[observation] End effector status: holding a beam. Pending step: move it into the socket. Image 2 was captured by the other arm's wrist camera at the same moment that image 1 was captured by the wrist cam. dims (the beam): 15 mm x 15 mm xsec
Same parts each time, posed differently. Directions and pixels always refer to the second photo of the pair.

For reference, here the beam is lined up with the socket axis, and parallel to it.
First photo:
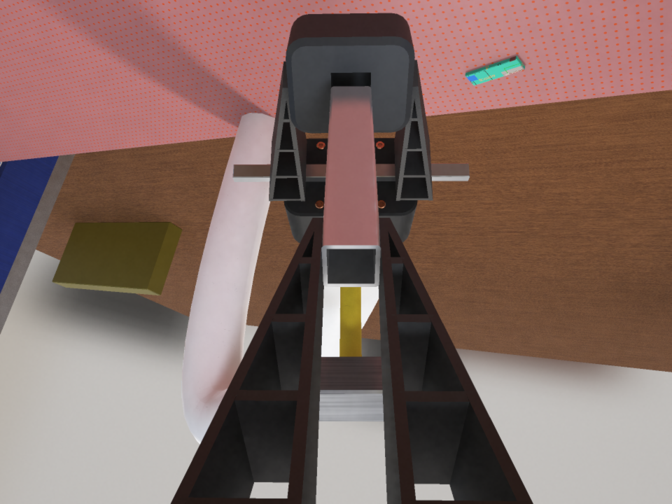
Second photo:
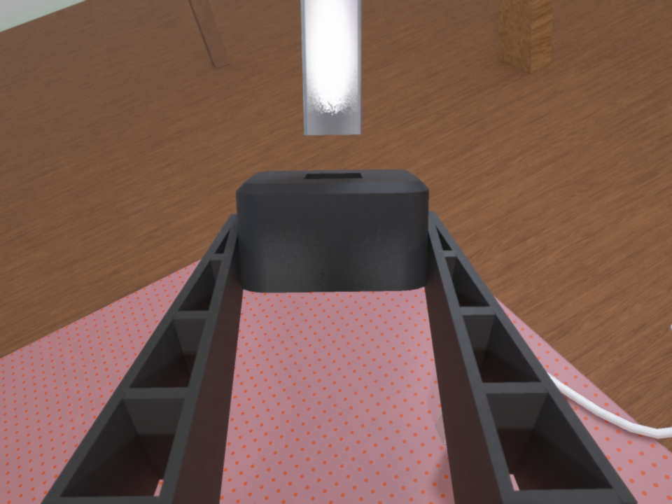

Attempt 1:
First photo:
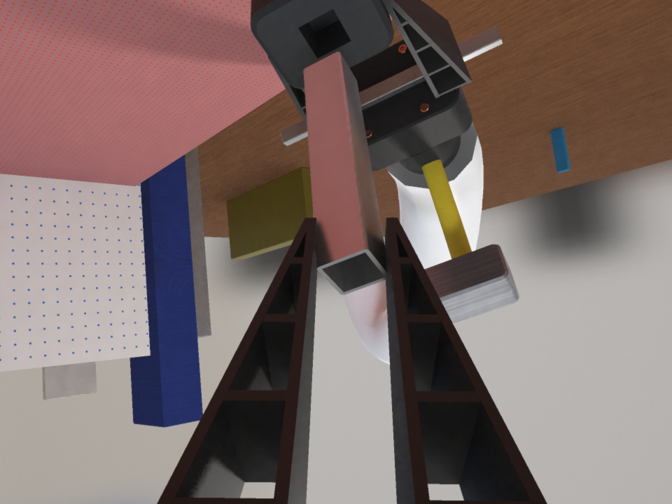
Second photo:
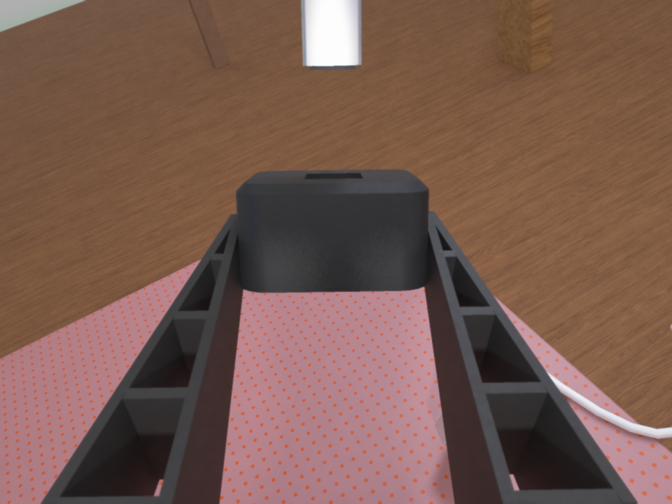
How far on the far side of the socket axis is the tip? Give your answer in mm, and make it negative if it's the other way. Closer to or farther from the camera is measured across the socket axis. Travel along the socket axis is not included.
0
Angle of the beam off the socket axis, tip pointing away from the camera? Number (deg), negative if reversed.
0
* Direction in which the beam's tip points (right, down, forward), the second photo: [0.02, 0.97, 0.23]

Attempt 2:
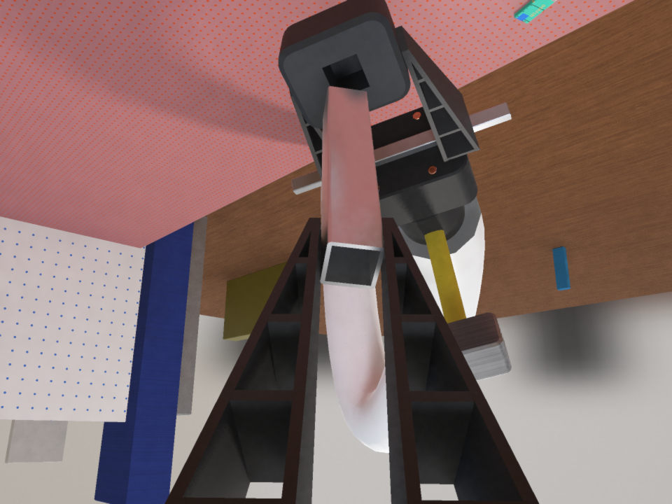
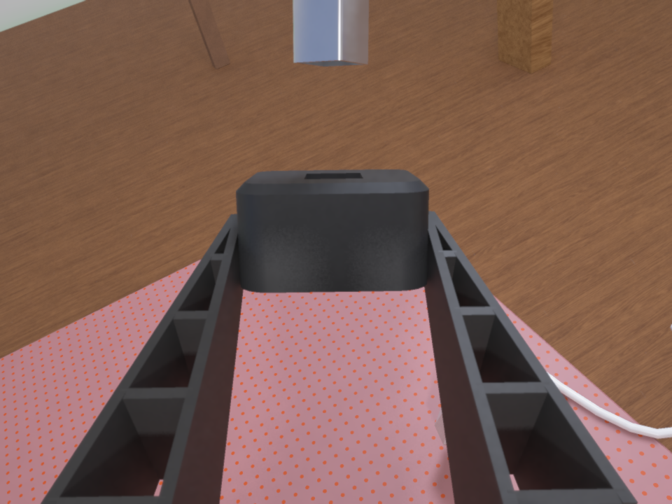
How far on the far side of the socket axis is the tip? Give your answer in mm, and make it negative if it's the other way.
2
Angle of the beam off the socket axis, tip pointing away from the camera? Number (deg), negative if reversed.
0
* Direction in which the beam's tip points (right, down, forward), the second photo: [0.00, 0.97, 0.23]
